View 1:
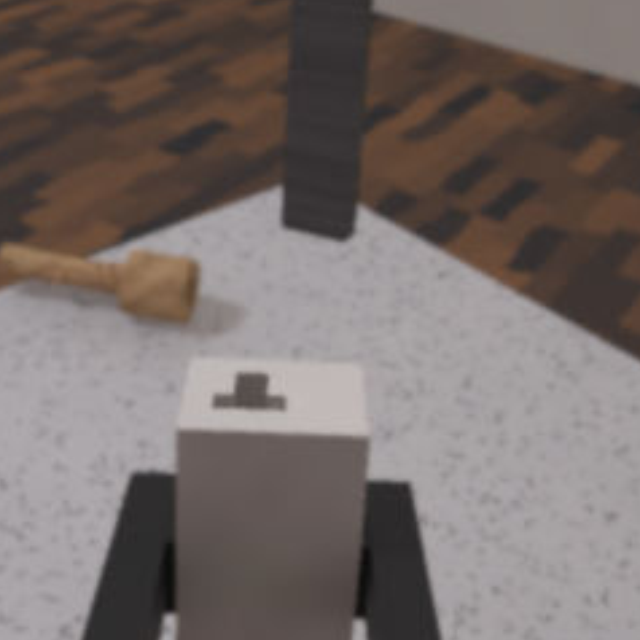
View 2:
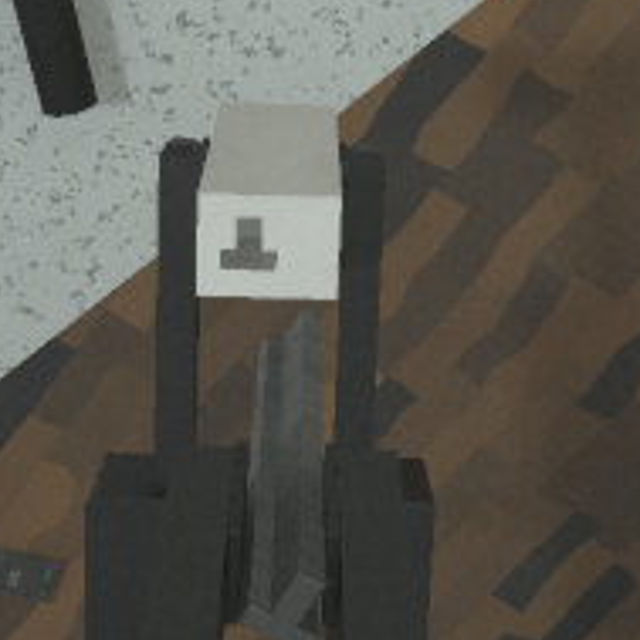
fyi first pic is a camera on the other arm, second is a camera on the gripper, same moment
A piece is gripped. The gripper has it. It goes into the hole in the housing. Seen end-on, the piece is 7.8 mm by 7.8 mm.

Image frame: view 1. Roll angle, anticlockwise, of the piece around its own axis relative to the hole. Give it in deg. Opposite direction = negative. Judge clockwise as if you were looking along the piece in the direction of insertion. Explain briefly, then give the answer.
Across its tip, its midline runs from [298, 218] to [360, 233]
Matched to the hole, that would run from [293, 223] to [364, 227]
So it's rolled about 29° clockwise
=> -29

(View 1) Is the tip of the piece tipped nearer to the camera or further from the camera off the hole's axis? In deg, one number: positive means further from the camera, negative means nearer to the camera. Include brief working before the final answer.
Tip at [329, 225]
20 mm back along its center line: [340, 44]
If it were straight, that would be at [340, 44]
The difference has a component of 0.0 px further from the camera
At about 2.12 px/mm, that's 0.0 / 2.12 = 0.0 mm
Its rear end leans asin(0.0 / 20) = 0° that way
=> 0

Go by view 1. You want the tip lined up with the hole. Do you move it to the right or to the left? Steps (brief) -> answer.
Tip at [329, 225], hole at [250, 390]
Gap along the axis ≈ 23.9 mm
Pushed straight in, it lands at [316, 412]
Its miss has a component of 66.9 px to the right
Scale that way ≈ 8.3 px/mm
Offset = 66.9 / 8.3 = 8.1 mm
=> left

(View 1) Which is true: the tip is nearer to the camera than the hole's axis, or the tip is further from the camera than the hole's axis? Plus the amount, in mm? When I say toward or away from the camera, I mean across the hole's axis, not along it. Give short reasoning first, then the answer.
View 1: tip at [329, 225], hole at [250, 390]
View 2: tip at [297, 334], hole at [248, 243]
Let g be the gap along the axis, d the offset away from view 1's camera, and s the offset to the right in view 1
s ≈ 8.1 mm
In view 1 it looks 18.3 mm out along the axis: 0.86 g + 0.51 d - 0.02 s = 18.3
In view 2 it looks 12.0 mm out along the axis: 0.35 g - 0.93 d - 0.08 s = 12.0
Solving: g = 24.1 mm, d = -4.5 mm
=> nearer, 4.5 mm
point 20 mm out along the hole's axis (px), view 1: [256, 239]
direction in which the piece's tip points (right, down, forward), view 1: [-0.06, 0.91, 0.40]
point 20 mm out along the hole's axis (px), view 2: [242, 292]
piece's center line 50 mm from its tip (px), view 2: [293, 528]
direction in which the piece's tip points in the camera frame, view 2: [-0.06, -0.30, 0.95]
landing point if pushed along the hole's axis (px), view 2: [299, 272]
